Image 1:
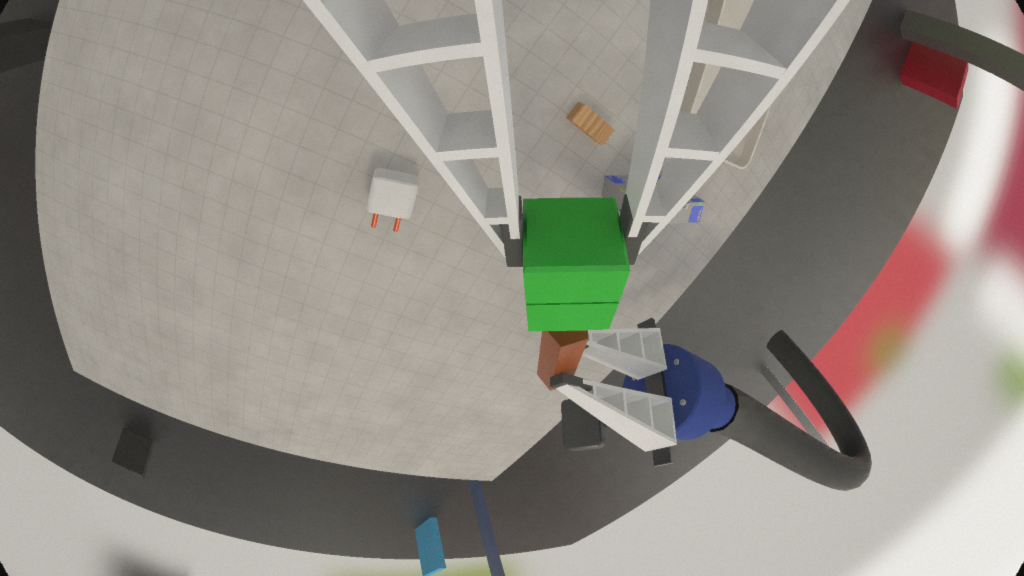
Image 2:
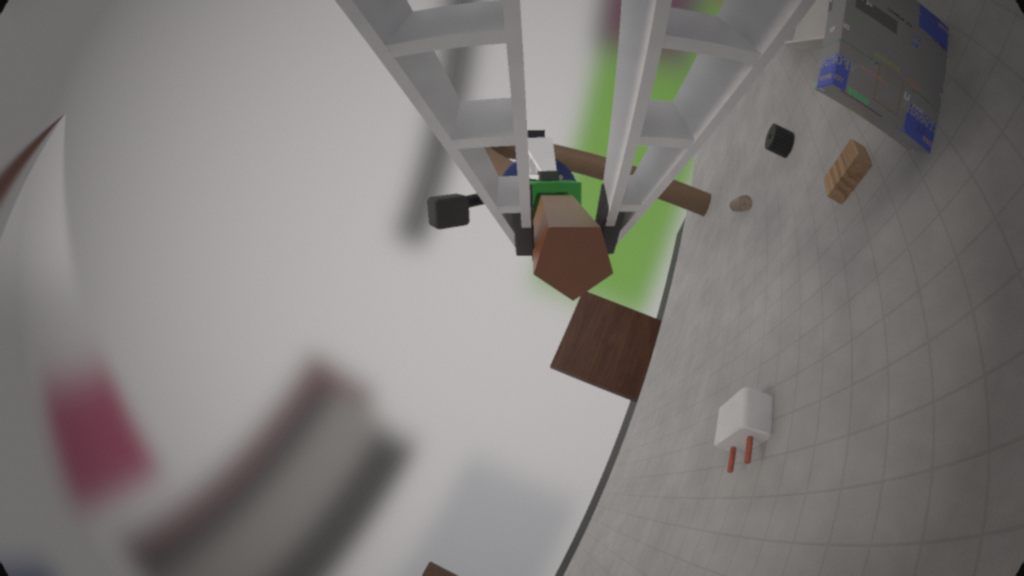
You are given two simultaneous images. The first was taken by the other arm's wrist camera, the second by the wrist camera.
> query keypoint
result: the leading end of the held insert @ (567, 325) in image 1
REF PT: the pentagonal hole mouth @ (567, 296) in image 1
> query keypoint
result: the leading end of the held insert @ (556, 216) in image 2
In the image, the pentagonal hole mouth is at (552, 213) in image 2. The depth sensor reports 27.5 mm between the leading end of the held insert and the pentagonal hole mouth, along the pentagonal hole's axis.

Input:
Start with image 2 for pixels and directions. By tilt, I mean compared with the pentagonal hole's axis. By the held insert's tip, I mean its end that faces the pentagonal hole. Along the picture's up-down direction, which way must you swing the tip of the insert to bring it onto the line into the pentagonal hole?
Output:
Downward
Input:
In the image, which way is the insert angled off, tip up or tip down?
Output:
Tip up
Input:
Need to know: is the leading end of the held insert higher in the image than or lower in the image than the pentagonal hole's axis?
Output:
higher
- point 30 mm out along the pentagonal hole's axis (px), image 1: (563, 326)
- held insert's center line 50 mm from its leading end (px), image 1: (558, 363)
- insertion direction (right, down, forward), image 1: [-0.08, -0.52, -0.85]
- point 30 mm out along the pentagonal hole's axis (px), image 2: (559, 220)
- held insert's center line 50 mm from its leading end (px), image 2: (567, 243)
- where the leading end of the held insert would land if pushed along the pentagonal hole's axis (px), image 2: (551, 210)
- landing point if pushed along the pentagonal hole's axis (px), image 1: (571, 298)
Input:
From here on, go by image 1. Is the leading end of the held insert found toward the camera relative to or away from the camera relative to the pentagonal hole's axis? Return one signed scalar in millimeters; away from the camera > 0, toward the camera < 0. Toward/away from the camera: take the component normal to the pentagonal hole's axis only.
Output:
-0.6
